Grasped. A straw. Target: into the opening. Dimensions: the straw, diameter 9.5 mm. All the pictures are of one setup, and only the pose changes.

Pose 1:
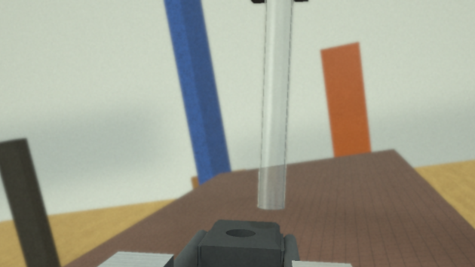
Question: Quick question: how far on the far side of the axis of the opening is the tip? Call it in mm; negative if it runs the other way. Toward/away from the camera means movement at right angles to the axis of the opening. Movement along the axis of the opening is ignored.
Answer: 1
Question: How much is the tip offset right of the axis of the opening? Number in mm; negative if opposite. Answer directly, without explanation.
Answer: 10
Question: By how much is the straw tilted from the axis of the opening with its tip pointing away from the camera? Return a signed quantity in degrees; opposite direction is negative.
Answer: -1
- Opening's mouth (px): (240, 232)
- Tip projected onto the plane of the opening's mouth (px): (269, 233)
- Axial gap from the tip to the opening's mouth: 10 mm

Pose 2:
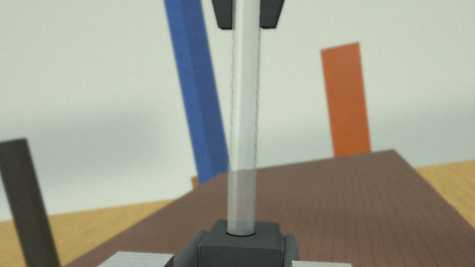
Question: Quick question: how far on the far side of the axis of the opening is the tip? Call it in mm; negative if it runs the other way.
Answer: 0
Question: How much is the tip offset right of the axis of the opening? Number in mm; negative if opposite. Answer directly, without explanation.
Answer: 0
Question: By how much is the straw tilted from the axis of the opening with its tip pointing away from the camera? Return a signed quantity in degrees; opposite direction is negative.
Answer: 0
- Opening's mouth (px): (240, 232)
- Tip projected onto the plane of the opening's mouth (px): (240, 232)
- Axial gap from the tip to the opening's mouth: 0 mm

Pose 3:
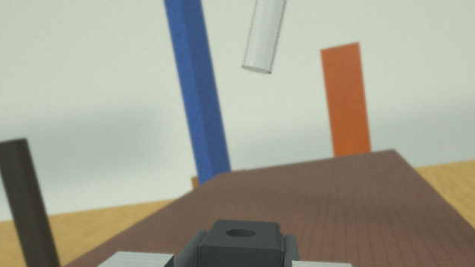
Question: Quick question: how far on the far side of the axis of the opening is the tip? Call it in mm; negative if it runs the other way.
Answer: -10
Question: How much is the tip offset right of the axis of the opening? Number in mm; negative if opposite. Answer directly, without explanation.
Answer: 3
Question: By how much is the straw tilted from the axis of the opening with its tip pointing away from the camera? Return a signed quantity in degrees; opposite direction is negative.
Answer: -2
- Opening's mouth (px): (240, 232)
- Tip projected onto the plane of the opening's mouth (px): (250, 241)
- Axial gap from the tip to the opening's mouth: 55 mm

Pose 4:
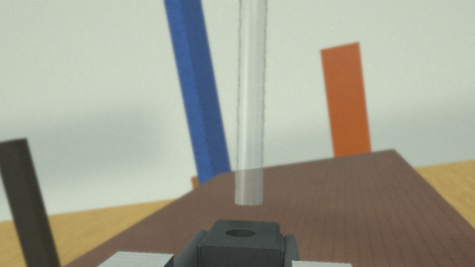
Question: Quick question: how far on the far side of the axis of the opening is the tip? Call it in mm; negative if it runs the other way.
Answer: 0
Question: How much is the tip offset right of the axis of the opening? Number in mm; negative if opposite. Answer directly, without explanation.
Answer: 2
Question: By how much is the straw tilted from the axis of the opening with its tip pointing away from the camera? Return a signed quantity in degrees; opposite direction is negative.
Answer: -4
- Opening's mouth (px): (240, 232)
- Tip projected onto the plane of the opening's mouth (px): (247, 233)
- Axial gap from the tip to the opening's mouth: 11 mm

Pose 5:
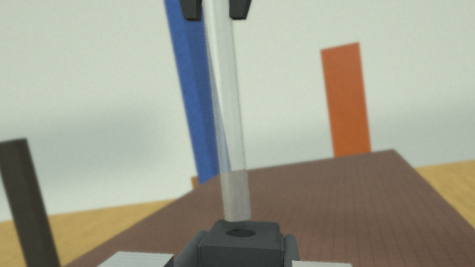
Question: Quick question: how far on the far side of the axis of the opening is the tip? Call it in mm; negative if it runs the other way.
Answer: 4
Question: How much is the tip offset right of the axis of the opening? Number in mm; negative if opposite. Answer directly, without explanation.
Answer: -1
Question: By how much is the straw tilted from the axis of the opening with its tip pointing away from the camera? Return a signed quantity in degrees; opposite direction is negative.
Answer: 0
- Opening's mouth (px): (240, 232)
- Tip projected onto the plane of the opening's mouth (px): (237, 230)
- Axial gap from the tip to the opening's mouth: 4 mm

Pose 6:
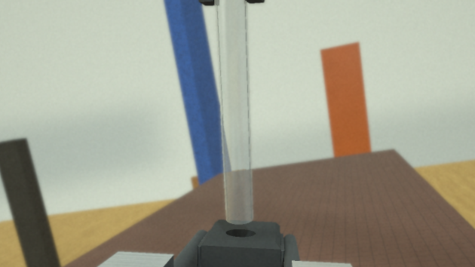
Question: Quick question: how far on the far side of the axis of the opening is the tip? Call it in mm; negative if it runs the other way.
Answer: -2
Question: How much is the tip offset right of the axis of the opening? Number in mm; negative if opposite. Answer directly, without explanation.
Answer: 0
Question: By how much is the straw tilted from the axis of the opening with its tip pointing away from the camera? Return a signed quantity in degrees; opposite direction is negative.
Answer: 11
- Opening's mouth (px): (240, 232)
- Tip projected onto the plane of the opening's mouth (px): (239, 234)
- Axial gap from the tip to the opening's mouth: 6 mm

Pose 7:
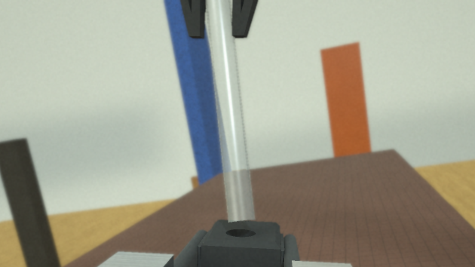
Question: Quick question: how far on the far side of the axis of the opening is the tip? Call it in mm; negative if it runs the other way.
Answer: 0
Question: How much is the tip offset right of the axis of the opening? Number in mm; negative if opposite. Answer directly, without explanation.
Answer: 0
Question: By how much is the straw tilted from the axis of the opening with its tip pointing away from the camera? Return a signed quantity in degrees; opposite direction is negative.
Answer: -17
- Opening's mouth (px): (240, 232)
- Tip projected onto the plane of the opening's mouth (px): (241, 233)
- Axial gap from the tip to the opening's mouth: 4 mm

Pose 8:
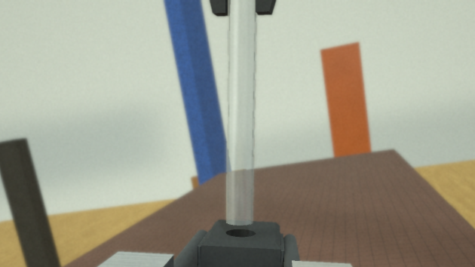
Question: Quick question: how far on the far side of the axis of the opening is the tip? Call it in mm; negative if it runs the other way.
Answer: -2
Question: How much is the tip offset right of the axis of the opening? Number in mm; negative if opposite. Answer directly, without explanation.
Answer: -1
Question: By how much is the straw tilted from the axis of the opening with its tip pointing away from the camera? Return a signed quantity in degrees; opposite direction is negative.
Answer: 0
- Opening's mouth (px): (240, 232)
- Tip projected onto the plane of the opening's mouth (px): (239, 234)
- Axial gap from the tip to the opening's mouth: 4 mm
